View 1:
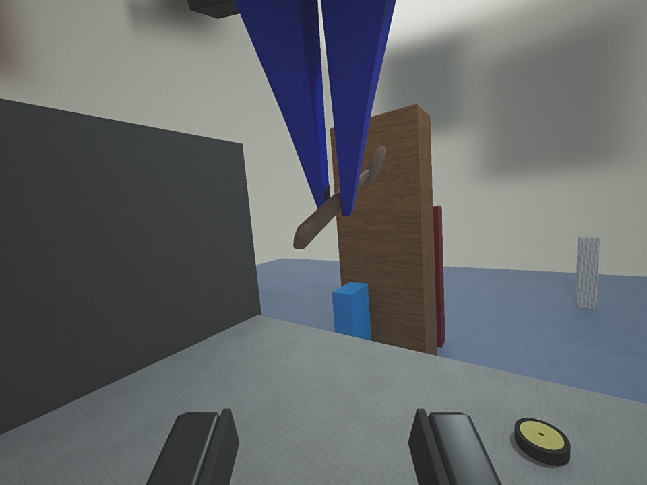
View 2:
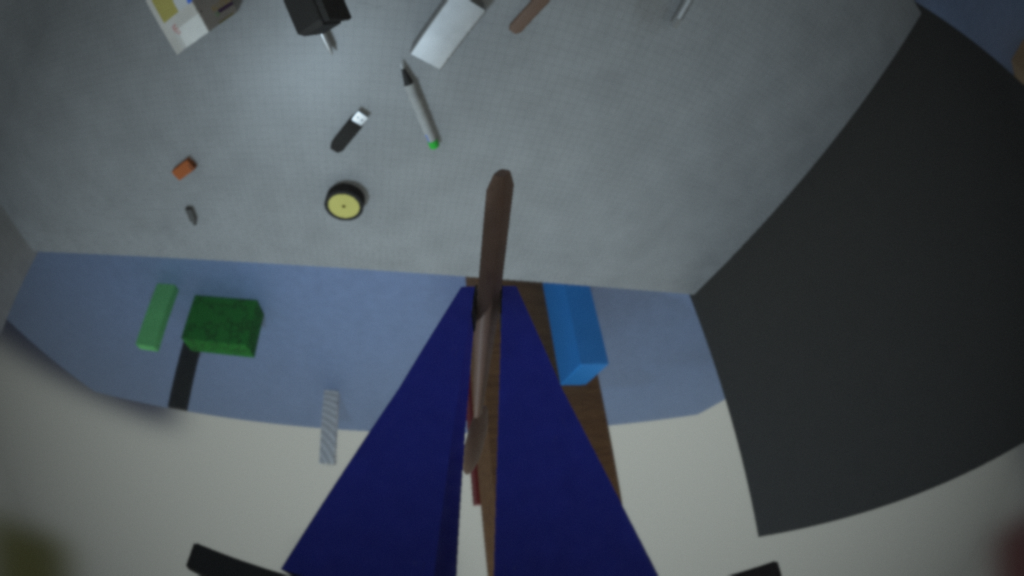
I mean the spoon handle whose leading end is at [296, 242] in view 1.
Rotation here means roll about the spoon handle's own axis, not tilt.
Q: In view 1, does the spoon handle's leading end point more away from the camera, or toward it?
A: Toward
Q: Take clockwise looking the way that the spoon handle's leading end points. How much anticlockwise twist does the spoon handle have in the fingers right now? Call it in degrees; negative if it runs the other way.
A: +17
